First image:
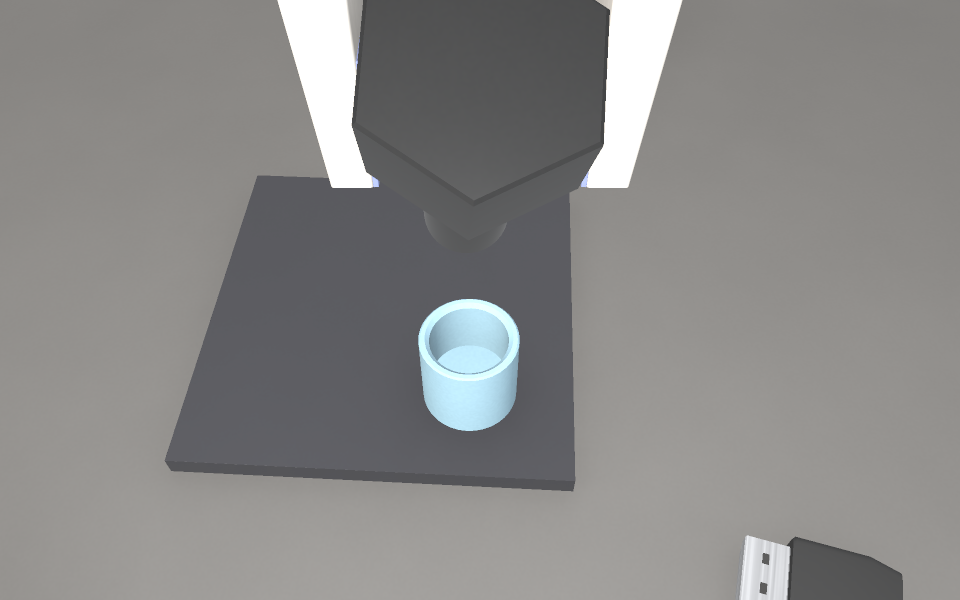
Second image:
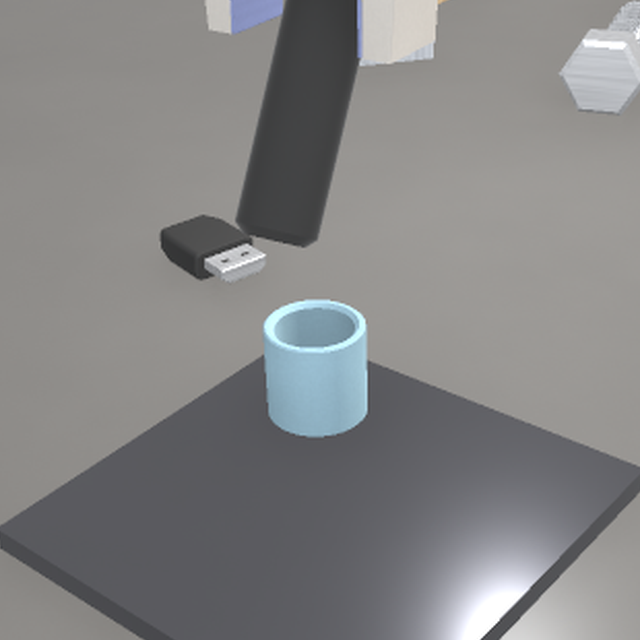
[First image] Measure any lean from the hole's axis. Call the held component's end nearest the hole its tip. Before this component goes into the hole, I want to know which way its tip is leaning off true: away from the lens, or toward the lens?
Away from the lens

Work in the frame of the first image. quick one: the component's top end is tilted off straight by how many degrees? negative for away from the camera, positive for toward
+30°

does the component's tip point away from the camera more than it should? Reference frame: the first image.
yes

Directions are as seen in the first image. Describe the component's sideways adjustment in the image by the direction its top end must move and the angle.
Left, 2°

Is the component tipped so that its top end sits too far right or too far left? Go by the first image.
right

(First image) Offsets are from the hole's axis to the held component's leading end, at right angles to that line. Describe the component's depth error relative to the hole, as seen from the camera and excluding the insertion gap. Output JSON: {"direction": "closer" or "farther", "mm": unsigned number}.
{"direction": "farther", "mm": 12.1}

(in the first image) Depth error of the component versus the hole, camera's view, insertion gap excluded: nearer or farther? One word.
farther

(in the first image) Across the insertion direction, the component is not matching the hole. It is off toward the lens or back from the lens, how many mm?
Back from the lens, 12.1 mm.
